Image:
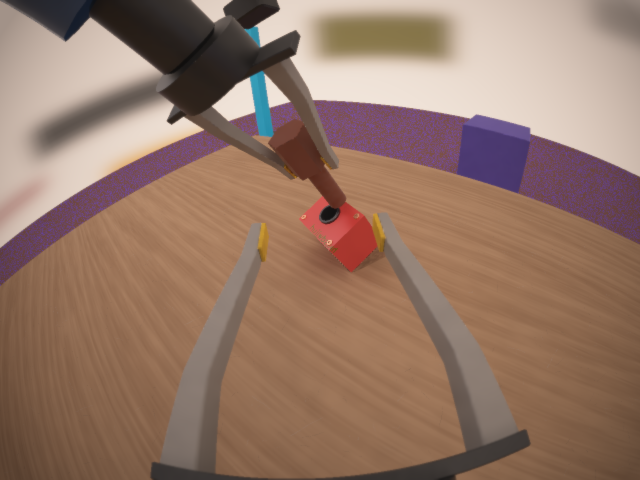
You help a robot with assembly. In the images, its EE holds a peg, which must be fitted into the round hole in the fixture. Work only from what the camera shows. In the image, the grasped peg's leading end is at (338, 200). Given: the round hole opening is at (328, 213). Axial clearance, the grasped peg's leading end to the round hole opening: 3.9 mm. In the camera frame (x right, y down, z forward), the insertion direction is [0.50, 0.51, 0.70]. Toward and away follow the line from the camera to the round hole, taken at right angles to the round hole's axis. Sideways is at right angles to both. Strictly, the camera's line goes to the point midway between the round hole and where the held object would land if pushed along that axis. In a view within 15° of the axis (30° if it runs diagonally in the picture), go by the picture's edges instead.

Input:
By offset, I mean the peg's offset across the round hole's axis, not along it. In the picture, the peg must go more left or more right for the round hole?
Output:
More left
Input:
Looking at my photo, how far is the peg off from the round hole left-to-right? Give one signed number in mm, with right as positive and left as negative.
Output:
+15 mm
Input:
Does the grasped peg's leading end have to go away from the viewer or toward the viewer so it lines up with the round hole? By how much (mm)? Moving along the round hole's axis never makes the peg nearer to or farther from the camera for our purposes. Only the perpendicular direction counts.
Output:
toward, 1 mm
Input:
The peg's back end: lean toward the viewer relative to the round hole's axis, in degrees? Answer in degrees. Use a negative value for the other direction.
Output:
2.3
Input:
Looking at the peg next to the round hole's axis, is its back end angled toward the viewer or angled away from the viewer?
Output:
toward
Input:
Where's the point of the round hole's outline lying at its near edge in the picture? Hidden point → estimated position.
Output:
(332, 218)
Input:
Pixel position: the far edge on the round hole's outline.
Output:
(325, 208)
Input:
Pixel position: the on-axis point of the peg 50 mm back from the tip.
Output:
(313, 168)
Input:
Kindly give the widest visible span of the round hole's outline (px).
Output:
19 px
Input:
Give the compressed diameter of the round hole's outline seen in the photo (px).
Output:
12 px
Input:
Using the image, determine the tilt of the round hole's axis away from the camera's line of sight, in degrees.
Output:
49.2°
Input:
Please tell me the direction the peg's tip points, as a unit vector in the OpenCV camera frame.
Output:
[0.48, 0.49, 0.73]
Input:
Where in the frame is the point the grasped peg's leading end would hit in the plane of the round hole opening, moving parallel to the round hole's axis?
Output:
(339, 203)
